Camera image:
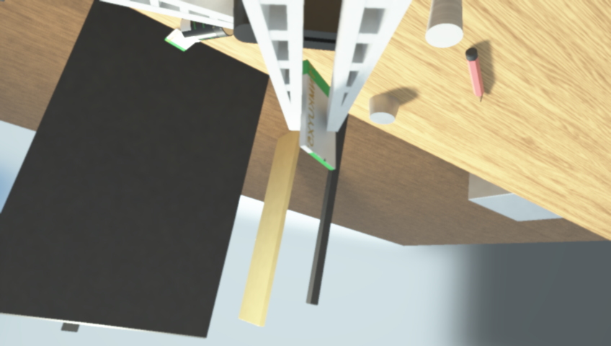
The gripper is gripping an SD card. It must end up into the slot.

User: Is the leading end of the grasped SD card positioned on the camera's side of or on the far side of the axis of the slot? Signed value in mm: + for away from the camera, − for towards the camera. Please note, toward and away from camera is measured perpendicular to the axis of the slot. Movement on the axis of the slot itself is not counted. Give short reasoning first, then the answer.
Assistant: Leading end at x=319, y=77, slot at x=312, y=39
Gap along the axis ≈ 16.4 mm
Pushed straight in, it lands at x=317, y=39
Its miss has a component of 0.9 px away from the camera
Scale that way ≈ 1.7 px/mm
Offset = 0.9 / 1.7 = 0.5 mm
Answer: 0.5
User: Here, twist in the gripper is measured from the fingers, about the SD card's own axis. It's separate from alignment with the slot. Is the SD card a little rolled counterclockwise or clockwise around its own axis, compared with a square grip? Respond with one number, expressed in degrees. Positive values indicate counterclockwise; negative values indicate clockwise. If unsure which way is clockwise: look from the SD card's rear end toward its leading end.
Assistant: 28
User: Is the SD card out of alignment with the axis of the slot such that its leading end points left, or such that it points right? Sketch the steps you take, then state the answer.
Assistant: Leading end at x=319, y=77
30 mm back along its center line: x=318, y=153
If it were straight, that would be at x=325, y=153
The difference has a component of 6.6 px left
At about 2.93 px/mm, that's 6.6 / 2.93 = 2.3 mm
Its rear end leans asin(2.3 / 30) = 4° that way, so its leading end points right
Answer: Right
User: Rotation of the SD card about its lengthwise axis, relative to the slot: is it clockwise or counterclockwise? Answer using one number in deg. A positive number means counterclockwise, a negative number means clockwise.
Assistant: -51
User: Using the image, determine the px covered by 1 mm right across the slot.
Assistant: 2.6
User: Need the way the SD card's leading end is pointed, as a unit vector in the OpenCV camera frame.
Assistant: [0.03, -0.94, 0.33]
